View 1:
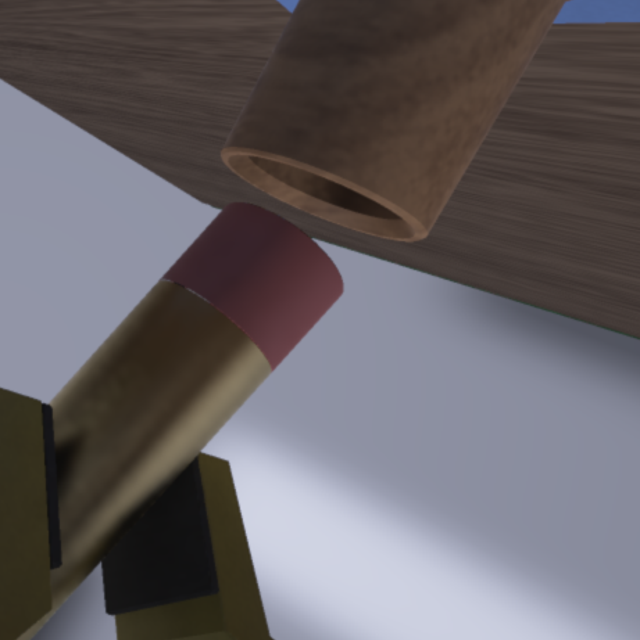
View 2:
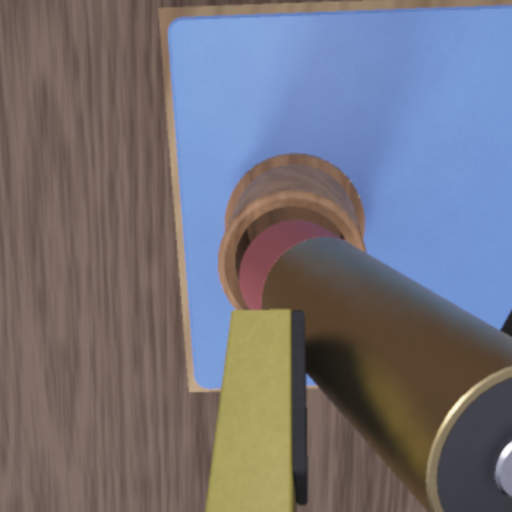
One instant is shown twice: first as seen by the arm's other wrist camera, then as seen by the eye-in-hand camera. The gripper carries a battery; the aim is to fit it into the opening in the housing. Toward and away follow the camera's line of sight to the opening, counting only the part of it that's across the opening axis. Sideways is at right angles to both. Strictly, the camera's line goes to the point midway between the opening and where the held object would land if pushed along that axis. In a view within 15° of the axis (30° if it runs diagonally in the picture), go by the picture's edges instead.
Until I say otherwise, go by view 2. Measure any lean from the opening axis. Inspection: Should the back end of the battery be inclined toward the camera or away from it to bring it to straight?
The back end should be inclined 2° away from the camera.

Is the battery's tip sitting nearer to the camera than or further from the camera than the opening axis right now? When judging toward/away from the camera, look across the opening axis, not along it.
Nearer

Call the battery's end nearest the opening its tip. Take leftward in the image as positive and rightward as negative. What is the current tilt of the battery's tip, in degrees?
19°

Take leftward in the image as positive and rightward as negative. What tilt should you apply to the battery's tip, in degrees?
-19°
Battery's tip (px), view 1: [282, 249]
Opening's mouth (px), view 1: [316, 197]
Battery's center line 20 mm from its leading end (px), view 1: [178, 365]
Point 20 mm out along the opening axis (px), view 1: [238, 339]
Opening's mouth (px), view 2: [292, 265]
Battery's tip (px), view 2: [291, 273]
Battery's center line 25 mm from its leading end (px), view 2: [349, 320]
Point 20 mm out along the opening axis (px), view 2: [290, 301]
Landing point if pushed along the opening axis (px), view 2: [292, 261]
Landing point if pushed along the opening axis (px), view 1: [312, 196]
